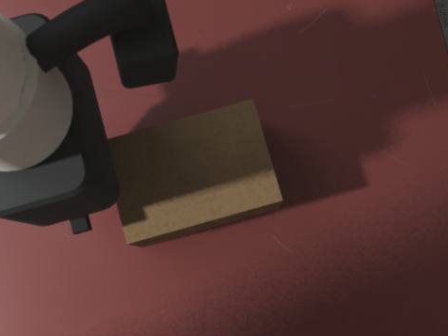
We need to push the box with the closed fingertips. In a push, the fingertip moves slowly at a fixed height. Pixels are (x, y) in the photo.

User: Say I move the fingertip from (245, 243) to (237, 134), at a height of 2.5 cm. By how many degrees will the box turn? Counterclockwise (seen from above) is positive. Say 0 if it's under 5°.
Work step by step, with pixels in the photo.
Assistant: In the photo, it goes mostly up.
The center of mass is at (194, 177).
The push's line passes right of the center of mass.
Pushing up, right of the center of mass, turns it counterclockwise.
Answer: 52
